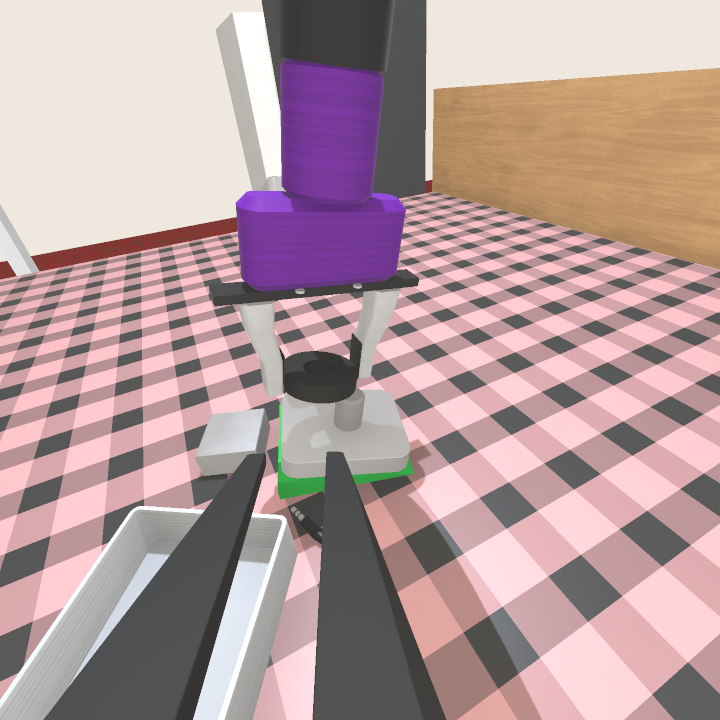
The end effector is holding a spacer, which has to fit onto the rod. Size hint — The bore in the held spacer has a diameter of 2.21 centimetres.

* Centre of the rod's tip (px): (350, 393)
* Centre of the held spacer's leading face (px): (318, 383)
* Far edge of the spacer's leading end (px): (321, 366)
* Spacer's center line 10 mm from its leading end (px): (319, 370)
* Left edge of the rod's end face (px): (338, 392)
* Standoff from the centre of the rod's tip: 0.0148 m
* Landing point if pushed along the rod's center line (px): (317, 400)
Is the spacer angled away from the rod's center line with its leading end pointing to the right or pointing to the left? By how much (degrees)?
Left, 2°
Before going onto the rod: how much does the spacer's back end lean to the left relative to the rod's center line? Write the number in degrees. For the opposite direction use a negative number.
-2
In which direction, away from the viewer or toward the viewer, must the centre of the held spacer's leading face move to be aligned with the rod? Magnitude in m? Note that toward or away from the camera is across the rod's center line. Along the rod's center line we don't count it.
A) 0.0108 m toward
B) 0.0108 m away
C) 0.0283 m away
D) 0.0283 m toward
B
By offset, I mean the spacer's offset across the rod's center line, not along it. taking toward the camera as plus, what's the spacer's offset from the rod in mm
+10.8 mm
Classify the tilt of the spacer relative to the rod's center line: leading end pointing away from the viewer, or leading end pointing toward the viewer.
Toward
